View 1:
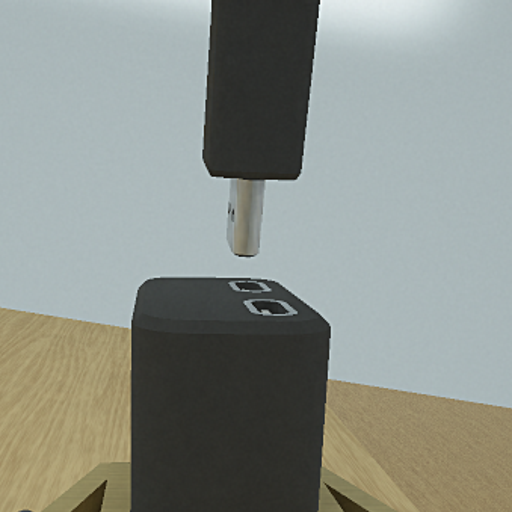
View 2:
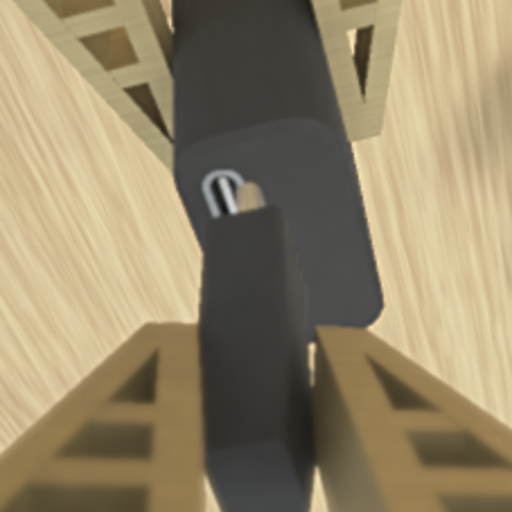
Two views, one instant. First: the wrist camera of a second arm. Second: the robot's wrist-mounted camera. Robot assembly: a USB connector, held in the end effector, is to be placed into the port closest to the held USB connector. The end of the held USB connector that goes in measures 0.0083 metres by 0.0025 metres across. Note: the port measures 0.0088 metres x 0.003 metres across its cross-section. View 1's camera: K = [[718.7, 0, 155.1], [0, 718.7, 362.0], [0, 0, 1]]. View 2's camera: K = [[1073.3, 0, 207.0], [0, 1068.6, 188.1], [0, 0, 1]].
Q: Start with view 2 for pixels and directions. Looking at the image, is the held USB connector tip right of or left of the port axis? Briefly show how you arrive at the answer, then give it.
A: Tip at (255, 214), port at (230, 204)
Gap along the axis ≈ 6.2 mm
Pushed straight in, it lands at (252, 176)
Its miss has a component of 24.4 px right
Scale that way ≈ 9.08 px/mm
Offset = 24.4 / 9.08 = 2.7 mm
=> right
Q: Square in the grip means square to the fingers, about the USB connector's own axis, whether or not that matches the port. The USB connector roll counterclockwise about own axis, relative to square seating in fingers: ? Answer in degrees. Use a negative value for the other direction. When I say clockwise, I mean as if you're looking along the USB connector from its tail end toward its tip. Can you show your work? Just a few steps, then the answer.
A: Across its tip, its midline runs from (244, 216) to (267, 211)
Square in the fingers, that would run from (243, 213) to (267, 214)
So it's rolled about 18° counterclockwise
=> 18
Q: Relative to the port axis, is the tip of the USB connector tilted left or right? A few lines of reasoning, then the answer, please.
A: Tip at (255, 214)
30 mm back along its center line: (255, 422)
If it were straight, that would be at (277, 453)
The difference has a component of 19.7 px left
At about 12.15 px/mm, that's 19.7 / 12.15 = 1.6 mm
Its tail end leans asin(1.6 / 30) = 3° that way, so its tip points right
=> right
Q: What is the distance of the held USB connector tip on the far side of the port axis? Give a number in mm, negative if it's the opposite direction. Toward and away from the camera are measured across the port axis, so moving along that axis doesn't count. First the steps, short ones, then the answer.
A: View 2: tip at (255, 214), port at (230, 204)
View 1: tip at (241, 247), port at (269, 307)
Let g be the gap along the axis, d the offset away from view 2's camera, and s the offset to the right in view 2
s ≈ 2.7 mm
In view 2 it looks 1.2 mm out along the axis: 0.66 g + 0.75 d - 0.01 s = 1.2
In view 1 it looks 5.5 mm out along the axis: 0.99 g + 0.15 d + 0.01 s = 5.5
Solving: g = 6.1 mm, d = -3.7 mm
=> -3.7
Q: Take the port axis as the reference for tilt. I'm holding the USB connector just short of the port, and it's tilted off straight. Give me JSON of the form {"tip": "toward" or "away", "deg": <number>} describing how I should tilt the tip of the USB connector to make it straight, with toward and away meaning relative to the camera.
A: {"tip": "toward", "deg": 8}
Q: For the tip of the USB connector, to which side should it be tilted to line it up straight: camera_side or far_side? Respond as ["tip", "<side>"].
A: ["tip", "camera_side"]
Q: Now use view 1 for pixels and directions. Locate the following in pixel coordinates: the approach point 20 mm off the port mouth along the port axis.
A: (279, 97)
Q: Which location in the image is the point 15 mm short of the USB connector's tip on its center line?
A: (255, 77)
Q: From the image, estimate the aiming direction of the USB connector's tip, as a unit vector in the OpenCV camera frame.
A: [-0.04, 0.93, 0.37]
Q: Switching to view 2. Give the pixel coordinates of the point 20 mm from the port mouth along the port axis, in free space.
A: (239, 340)
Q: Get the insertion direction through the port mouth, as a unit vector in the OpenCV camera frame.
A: [-0.03, -0.65, 0.76]
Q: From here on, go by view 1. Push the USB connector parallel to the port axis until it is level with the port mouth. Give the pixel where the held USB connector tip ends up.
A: (239, 312)
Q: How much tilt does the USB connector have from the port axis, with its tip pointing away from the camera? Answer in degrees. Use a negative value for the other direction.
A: 8
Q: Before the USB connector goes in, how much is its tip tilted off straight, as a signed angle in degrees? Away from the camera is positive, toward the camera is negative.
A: +8°
